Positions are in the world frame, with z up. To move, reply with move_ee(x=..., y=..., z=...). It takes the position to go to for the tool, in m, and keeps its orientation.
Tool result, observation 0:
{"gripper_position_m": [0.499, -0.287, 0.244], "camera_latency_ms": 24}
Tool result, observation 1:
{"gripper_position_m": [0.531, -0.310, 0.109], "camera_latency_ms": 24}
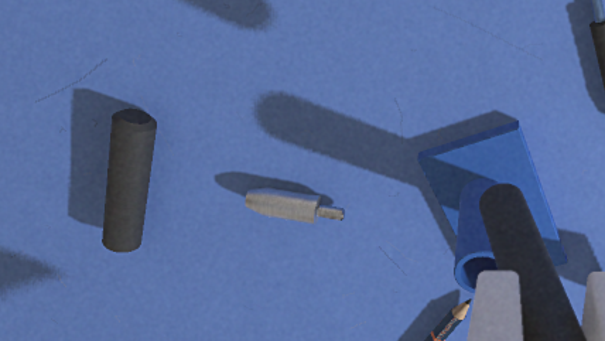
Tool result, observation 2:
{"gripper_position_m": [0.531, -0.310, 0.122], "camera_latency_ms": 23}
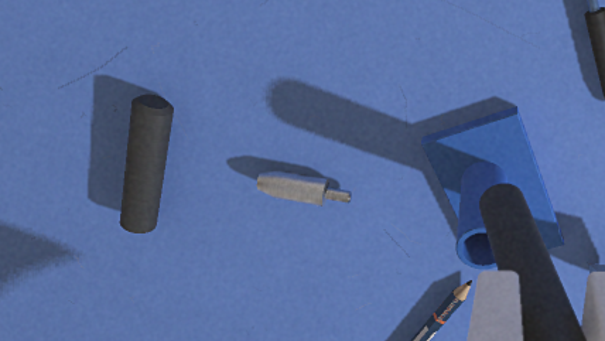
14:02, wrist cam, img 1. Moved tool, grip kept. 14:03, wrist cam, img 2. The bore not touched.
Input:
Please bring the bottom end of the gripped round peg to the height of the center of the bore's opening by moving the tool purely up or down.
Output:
move_ee(x=0.531, y=-0.310, z=0.104)

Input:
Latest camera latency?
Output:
23 ms
